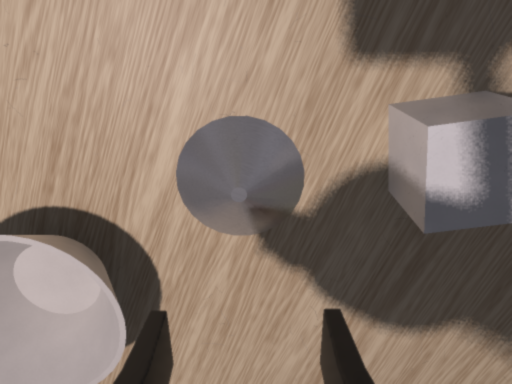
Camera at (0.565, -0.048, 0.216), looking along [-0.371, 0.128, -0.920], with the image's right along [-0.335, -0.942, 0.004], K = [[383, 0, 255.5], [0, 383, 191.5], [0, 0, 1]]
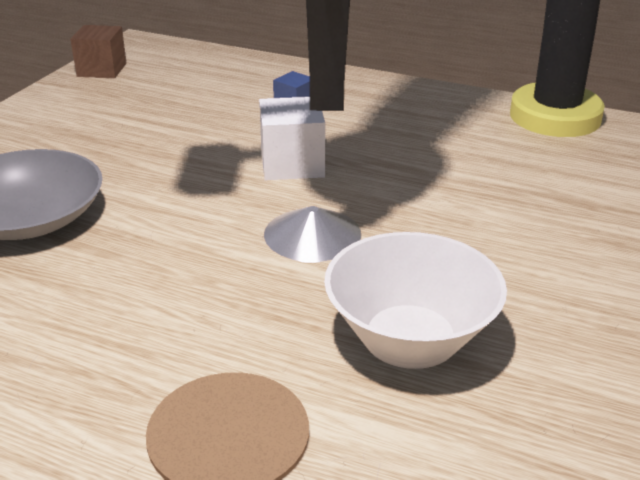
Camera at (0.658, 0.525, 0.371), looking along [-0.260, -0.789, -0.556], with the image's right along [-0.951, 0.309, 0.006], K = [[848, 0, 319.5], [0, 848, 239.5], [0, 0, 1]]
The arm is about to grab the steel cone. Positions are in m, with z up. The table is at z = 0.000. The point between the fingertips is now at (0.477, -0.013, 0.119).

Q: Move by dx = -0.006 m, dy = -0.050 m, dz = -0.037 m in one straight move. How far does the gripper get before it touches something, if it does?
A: All the way

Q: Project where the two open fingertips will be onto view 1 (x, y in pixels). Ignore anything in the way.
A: (307, 250) and (429, 248)

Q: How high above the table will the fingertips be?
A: 0.081 m
